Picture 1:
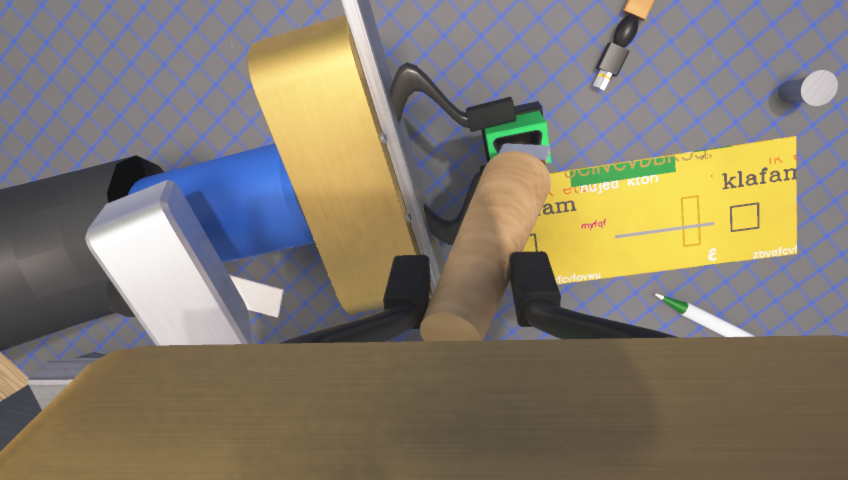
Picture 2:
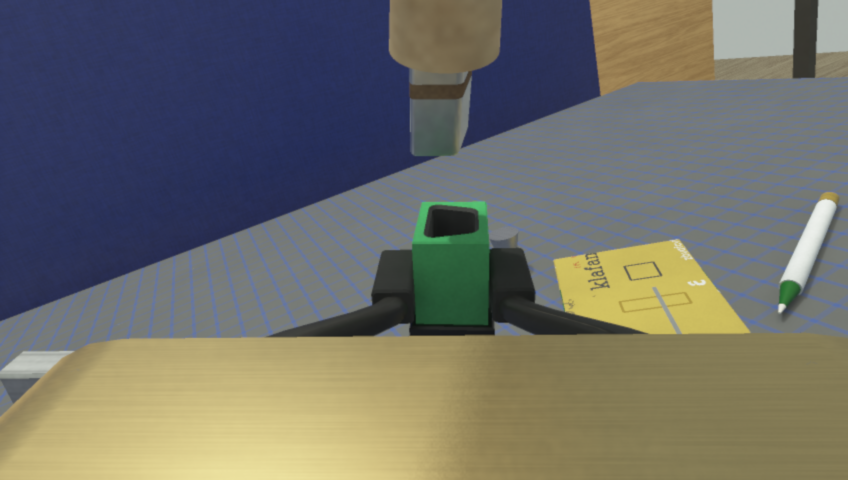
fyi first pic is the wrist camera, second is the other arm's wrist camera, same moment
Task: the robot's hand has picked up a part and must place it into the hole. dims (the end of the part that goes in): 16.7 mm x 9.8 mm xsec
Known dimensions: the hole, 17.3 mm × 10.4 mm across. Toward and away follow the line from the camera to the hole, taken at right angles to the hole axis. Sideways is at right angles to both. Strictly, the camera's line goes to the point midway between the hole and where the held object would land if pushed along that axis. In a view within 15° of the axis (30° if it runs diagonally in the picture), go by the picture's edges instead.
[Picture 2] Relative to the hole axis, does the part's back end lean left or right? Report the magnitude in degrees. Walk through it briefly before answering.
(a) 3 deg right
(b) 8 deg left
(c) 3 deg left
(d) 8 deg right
Tip at x=441, y=138
20 mm back along its center line: x=444, y=45
If it were straight, that would be at x=438, y=38
The difference has a component of 5.8 px right
At about 5.21 px/mm, that's 5.8 / 5.21 = 1.1 mm
Its back end leans asin(1.1 / 20) = 3° that way, so its tip points left
Answer: a
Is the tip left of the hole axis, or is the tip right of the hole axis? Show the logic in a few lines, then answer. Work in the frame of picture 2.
Tip at x=441, y=138, hole at x=452, y=219
Gap along the axis ≈ 18.6 mm
Pushed straight in, it lands at x=443, y=218
Its miss has a component of 9.1 px left
Scale that way ≈ 4.37 px/mm
Offset = 9.1 / 4.37 = 2.1 mm
Answer: Left
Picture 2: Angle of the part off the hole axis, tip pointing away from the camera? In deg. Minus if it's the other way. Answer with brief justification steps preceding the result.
If it were straight, the part would be seen about 75° from end-on
It's seen about 58° from end-on
Its back end leans 75 - 58 = 17° towards the camera, so its tip points away from the camera
Answer: 17
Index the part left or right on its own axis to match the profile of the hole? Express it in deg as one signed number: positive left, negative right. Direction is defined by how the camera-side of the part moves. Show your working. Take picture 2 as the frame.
Across its tip, its midline runs from x=420, y=135 to x=462, y=141
Matched to the hole, that would run from x=419, y=137 to x=462, y=139
So it's rolled about 9° left
Answer: -9
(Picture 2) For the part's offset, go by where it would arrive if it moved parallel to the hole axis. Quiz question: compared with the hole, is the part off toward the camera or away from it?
Away from it
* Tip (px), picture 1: x=526, y=156
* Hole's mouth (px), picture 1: x=518, y=148
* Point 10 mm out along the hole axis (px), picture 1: x=521, y=156
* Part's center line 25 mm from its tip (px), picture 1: x=512, y=188
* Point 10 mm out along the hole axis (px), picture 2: x=451, y=178
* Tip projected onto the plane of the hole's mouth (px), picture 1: x=520, y=142
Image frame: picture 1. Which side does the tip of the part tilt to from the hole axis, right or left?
Right
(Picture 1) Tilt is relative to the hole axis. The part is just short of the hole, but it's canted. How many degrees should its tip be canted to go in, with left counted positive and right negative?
+17°
